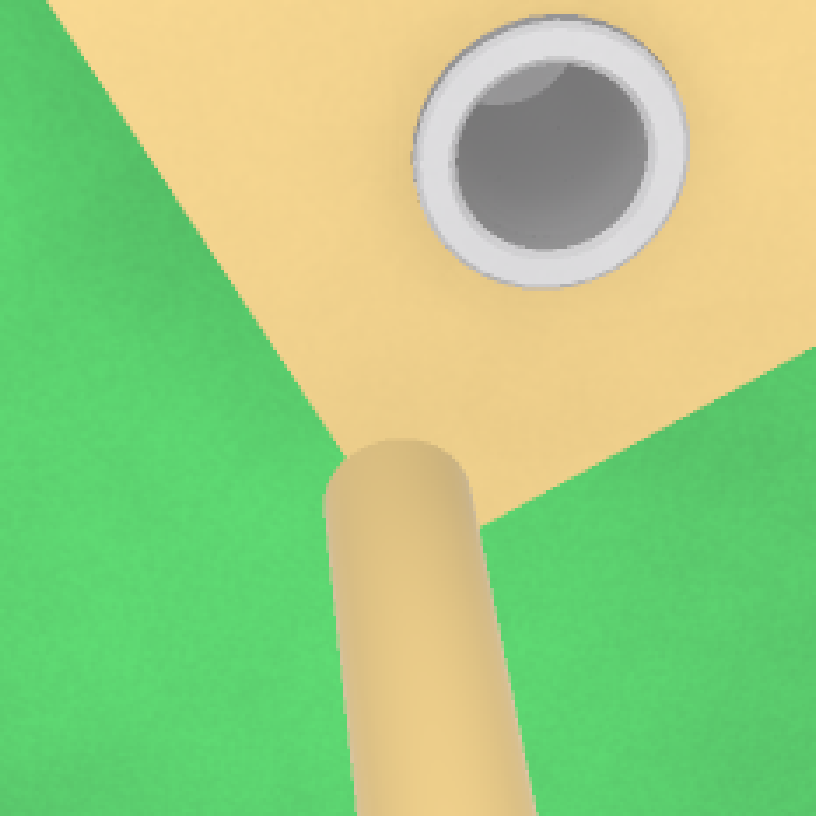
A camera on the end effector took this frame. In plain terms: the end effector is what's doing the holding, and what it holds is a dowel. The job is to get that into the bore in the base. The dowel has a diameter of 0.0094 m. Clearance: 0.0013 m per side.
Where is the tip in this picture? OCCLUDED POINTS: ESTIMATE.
[396, 495]

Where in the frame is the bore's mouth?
[552, 160]

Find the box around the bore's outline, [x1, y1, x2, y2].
[457, 65, 648, 252]

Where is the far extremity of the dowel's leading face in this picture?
[409, 542]

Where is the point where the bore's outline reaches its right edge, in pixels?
[647, 135]

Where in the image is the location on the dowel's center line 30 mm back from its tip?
[442, 794]

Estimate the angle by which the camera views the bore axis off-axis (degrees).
19.1°

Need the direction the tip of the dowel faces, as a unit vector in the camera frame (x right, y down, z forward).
[-0.02, -0.60, 0.80]

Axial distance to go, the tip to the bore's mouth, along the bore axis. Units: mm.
8.2 mm

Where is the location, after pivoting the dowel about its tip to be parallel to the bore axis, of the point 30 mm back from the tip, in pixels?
[430, 741]

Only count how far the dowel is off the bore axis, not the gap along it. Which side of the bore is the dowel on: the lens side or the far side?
the far side

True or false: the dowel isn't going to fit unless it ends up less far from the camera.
True

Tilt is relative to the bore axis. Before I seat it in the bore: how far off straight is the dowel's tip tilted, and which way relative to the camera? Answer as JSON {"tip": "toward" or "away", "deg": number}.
{"tip": "toward", "deg": 6.8}

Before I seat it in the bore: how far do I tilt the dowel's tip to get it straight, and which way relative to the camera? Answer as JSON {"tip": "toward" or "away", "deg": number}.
{"tip": "away", "deg": 6.8}

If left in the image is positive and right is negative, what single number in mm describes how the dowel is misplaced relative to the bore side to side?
+14.4 mm

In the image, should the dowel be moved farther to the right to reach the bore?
Yes

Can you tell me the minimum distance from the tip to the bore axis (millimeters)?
21.5 mm
